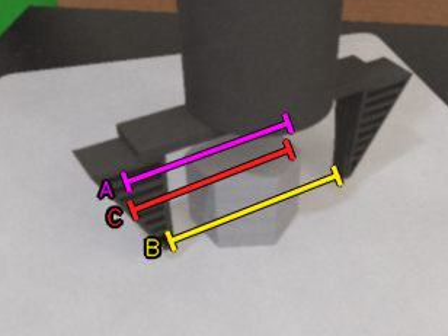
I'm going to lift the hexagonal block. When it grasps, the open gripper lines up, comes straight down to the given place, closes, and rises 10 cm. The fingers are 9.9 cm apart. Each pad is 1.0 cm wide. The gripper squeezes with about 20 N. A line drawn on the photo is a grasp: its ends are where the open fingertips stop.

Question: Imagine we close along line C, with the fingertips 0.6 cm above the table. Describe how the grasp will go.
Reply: It slips out as the fingers close.
